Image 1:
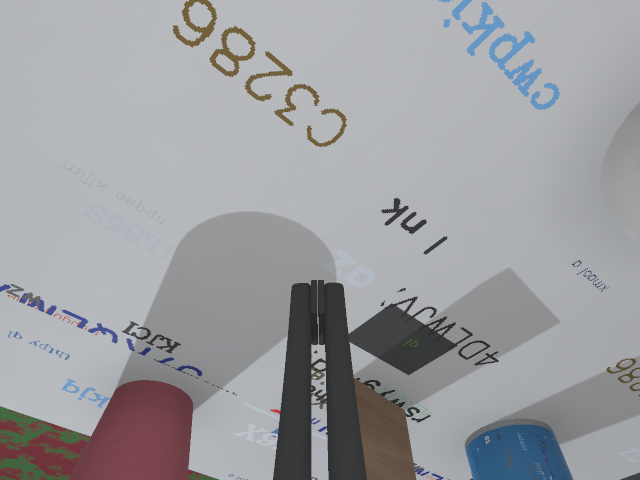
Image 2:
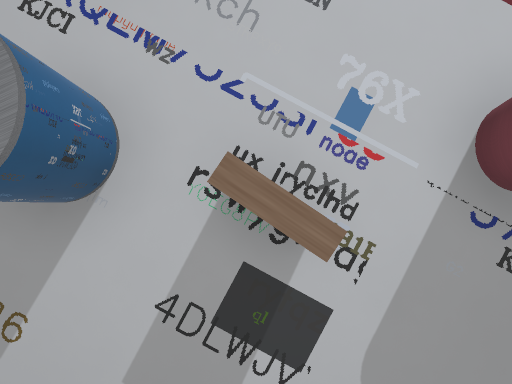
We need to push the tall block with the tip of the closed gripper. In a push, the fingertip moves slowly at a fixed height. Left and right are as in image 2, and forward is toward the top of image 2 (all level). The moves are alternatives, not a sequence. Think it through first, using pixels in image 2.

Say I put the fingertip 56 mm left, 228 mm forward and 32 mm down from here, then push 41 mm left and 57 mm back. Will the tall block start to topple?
Center of mass: (272, 206)
Path: (332, 128) to (251, 241)
The push is 53 mm up, and the edge of the base is 8 mm past the center of mass.
Tipping takes table friction over about 0.2, and most tables have more.
Answer: Yes.

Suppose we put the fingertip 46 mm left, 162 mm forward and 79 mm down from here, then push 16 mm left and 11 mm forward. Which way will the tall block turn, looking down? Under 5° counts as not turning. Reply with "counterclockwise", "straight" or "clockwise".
Center of mass: (272, 206)
Path: (333, 249) to (307, 231)
The line of the push goes through the center of mass.
That leaves almost no lever to turn it.
Answer: straight

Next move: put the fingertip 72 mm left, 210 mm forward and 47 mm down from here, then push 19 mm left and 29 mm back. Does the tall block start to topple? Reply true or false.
Center of mass: (272, 206)
Path: (297, 166) to (261, 220)
The push is 38 mm up, and the edge of the base is 8 mm past the center of mass.
Tipping takes table friction over about 0.2, and most tables have more.
Answer: true
